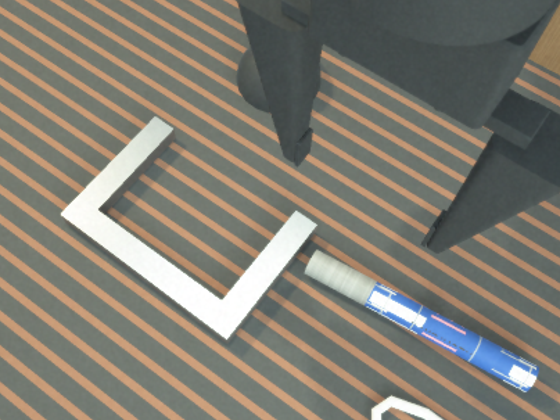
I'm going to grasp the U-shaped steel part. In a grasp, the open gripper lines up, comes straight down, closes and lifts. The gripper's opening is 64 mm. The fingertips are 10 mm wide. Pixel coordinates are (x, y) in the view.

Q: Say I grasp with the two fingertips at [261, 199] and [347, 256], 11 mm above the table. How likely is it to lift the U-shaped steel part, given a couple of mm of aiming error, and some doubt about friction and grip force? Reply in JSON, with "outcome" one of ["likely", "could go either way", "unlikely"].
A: {"outcome": "could go either way"}
